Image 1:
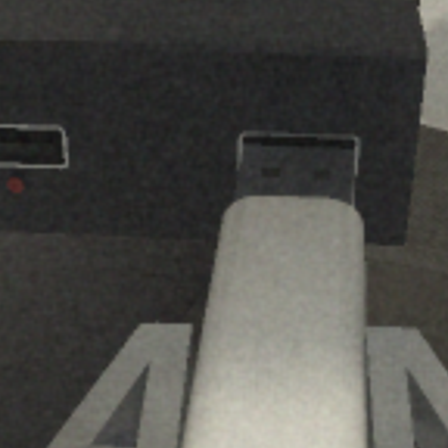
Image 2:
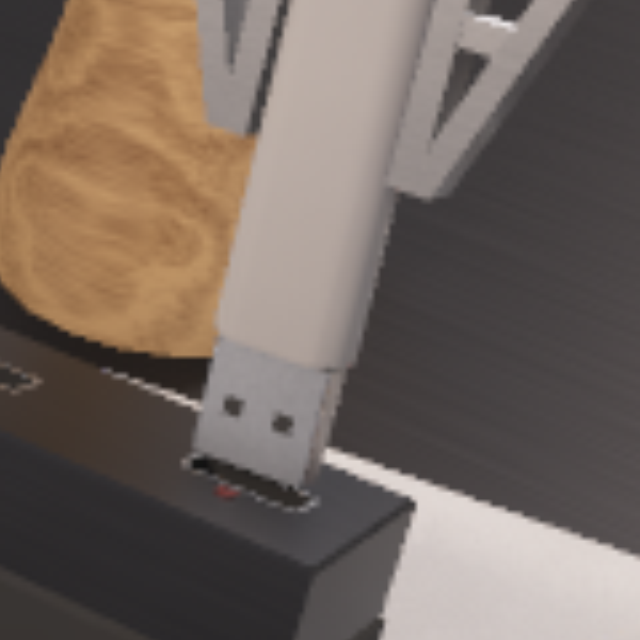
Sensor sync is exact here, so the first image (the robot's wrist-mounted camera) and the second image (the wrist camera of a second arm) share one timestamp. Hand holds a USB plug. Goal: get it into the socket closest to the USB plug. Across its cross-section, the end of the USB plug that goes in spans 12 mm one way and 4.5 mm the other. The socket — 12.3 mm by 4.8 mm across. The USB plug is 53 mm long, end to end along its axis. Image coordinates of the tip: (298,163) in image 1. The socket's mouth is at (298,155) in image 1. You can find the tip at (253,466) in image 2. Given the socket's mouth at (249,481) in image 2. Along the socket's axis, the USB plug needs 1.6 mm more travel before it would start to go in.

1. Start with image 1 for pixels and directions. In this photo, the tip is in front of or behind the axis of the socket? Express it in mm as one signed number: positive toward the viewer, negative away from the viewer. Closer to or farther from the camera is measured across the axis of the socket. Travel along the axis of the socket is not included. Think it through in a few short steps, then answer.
Image 1: tip at (298,163), socket at (298,155)
Image 2: tip at (253,466), socket at (249,481)
Let g be the gap along the axis, d the offset away from image 1's camera, and s the offset to the right in image 1
s ≈ 0.0 mm
In image 1 it looks 0.9 mm out along the axis: 0.56 g + 0.83 d = 0.9
In image 2 it looks 1.5 mm out along the axis: 0.93 g - 0.35 d - 0.12 s = 1.5
Solving: g = 1.6 mm, d = 0.0 mm
Answer: 0.0
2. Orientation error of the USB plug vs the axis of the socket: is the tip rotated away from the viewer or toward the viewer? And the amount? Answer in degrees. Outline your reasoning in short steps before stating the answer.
If it were straight, the USB plug would be seen about 35° from end-on
It's seen about 32° from end-on
Its rear end leans 35 - 32 = 3° toward the viewer, so its tip points away from the viewer
Answer: away, 3°
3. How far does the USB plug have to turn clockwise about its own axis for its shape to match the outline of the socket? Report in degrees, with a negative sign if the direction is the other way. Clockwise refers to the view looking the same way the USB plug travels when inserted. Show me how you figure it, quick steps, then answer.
Across its tip, its midline runs from (243,161) to (353,165)
Matched to the socket, that would run from (243,160) to (353,166)
So it's rolled about 1° anticlockwise
Answer: 1
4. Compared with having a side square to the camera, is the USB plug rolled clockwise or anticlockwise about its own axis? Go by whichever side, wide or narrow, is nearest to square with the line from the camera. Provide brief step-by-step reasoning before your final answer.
Across its tip, its midline runs from (243,161) to (353,165)
Square to the camera, that would run from (243,158) to (353,168)
So it's rolled about 3° anticlockwise
Answer: anticlockwise
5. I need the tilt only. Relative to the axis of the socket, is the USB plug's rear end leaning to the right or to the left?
left
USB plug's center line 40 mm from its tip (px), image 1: (275,432)
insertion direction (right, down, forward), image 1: [0.00, -0.56, 0.83]
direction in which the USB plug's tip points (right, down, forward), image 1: [0.04, -0.52, 0.85]
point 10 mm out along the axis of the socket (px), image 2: (275,387)
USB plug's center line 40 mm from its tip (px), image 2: (352,61)
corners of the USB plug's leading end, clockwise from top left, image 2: (188,450), (208,442), (317,482), (300,492)
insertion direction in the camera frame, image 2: [-0.22, 0.92, 0.33]
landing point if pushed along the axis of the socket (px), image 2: (249,481)
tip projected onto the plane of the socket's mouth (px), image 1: (298,155)
